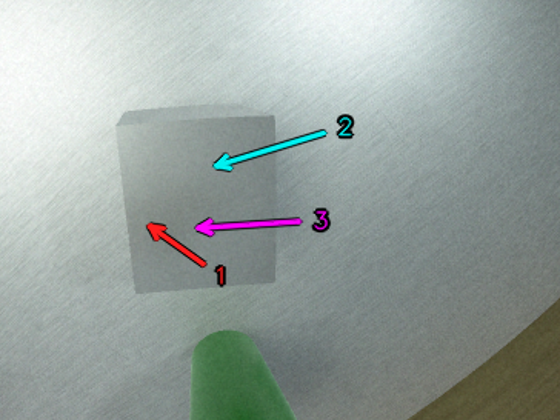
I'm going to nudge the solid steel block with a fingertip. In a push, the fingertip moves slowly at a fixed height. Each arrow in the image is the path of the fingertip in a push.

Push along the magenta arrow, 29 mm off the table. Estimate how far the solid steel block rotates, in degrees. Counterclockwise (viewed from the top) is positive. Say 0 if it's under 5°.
-38
